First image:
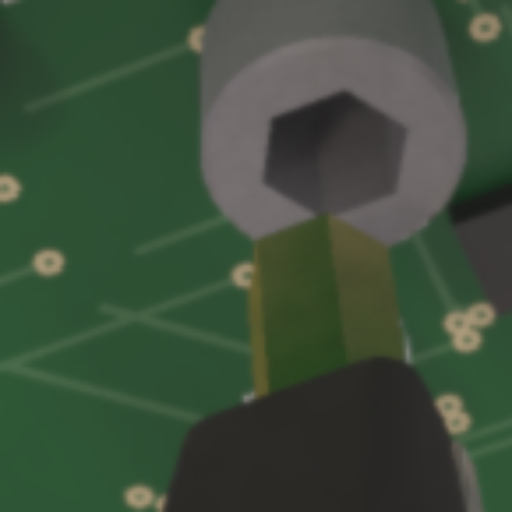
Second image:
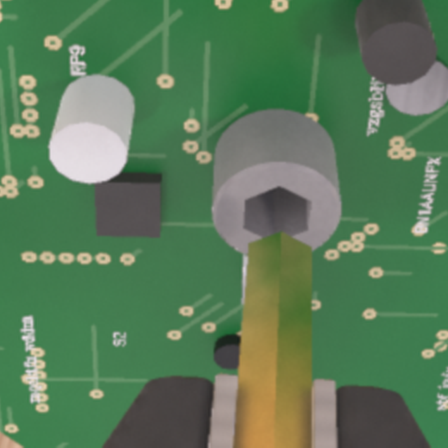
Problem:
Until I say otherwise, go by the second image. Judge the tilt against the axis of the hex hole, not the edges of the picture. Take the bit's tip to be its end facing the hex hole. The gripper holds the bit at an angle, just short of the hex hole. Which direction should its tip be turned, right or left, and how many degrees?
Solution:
Left, 3 degrees
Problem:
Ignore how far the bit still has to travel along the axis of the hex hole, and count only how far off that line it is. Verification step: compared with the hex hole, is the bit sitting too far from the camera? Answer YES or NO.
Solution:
NO
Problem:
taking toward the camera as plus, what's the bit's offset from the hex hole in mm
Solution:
+2 mm
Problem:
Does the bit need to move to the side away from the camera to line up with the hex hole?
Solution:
Yes
